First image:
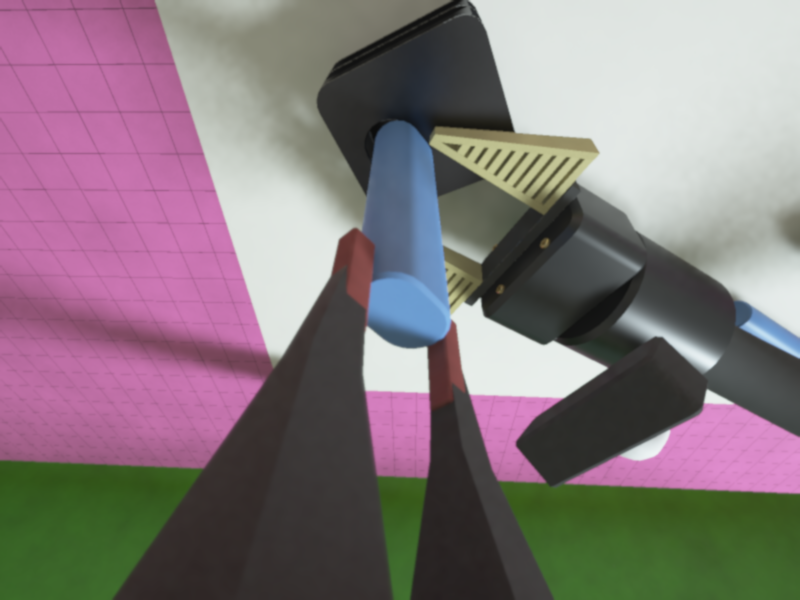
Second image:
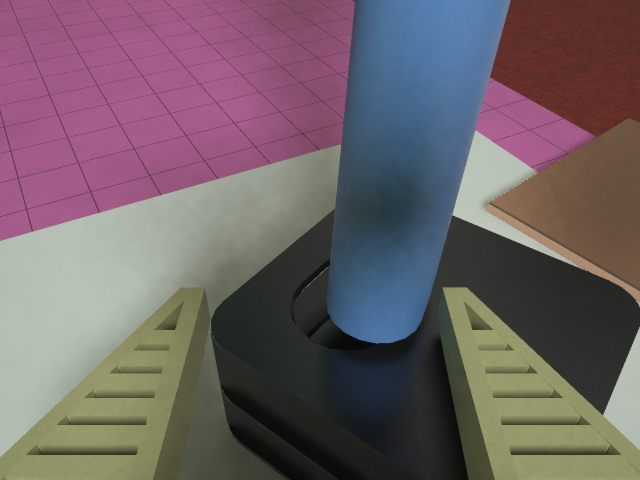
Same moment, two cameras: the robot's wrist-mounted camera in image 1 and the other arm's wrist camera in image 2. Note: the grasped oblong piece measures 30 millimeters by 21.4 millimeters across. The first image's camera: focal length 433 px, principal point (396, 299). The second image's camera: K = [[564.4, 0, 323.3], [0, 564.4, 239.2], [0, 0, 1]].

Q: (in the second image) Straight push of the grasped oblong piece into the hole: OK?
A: Not yet. Tilt the grasped oblong piece's back end 3 degrees left, pivoting on its tip. Turn it 15 degrees clockwise, as seen from its back end. Shift the grasped oblong piece 0.53 cm left and 0.19 cm away from the camera. Then guide it straight in.
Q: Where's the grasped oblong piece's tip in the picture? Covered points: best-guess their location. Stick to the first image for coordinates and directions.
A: (404, 150)
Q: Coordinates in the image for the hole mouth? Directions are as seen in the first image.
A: (394, 154)
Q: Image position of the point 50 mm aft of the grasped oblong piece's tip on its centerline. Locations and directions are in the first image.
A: (403, 199)
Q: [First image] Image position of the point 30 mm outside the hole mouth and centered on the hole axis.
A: (391, 183)
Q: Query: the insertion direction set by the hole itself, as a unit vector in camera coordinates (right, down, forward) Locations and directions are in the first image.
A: [0.05, -0.68, 0.73]
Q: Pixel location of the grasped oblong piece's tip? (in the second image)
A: (379, 295)
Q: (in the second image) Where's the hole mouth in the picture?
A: (356, 295)
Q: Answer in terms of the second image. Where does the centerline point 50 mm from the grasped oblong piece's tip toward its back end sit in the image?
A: (417, 92)
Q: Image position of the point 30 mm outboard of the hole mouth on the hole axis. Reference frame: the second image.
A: (363, 190)
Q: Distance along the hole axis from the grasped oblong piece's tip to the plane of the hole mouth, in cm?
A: 0.27 cm
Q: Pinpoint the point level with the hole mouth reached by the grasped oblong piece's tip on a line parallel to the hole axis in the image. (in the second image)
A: (379, 303)
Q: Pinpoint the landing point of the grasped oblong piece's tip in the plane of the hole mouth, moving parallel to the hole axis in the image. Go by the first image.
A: (404, 147)
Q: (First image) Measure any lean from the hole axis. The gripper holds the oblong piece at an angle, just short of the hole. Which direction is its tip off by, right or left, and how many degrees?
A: Left, 2 degrees
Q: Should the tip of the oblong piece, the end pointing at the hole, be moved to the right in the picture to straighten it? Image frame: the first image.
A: Yes
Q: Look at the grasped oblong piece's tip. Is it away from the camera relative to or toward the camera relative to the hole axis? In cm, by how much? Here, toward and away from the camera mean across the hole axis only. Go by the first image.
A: Toward, 0.37 cm
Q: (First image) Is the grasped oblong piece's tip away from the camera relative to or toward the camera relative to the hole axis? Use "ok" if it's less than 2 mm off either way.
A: Toward
